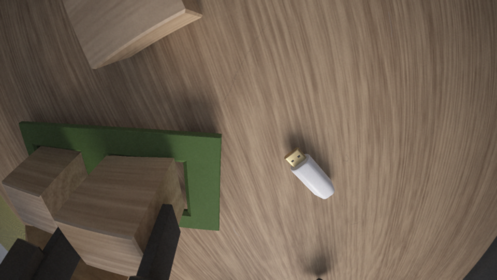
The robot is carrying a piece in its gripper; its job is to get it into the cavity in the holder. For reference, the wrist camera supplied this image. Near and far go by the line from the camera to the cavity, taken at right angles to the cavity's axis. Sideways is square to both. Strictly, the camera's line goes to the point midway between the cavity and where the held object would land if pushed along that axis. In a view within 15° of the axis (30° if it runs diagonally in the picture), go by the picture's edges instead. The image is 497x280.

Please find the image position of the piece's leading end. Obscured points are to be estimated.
(145, 181)
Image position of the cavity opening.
(147, 187)
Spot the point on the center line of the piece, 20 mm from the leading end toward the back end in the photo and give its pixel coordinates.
(128, 210)
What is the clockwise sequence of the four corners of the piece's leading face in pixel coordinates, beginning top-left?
(108, 156), (173, 158), (183, 204), (124, 198)
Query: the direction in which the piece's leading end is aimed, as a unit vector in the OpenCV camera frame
[0.02, -0.46, 0.89]
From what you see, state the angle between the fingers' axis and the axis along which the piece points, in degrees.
2
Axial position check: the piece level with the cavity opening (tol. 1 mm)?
yes
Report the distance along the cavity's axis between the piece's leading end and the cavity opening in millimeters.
1 mm
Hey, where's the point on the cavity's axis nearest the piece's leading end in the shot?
(146, 188)
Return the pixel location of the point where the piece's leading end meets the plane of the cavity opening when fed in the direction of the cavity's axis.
(146, 179)
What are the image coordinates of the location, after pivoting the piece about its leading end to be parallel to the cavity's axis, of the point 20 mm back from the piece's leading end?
(130, 210)
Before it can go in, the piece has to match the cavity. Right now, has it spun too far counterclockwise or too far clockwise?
counterclockwise
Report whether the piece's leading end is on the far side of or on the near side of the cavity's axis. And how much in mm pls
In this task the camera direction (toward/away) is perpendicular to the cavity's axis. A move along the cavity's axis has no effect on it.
4 mm to the near side
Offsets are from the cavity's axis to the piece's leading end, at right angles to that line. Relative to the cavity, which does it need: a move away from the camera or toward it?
away
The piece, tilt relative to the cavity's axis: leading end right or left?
right
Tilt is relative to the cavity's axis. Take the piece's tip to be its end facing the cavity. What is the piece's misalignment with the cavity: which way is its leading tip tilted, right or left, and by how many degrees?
Right, 2 degrees
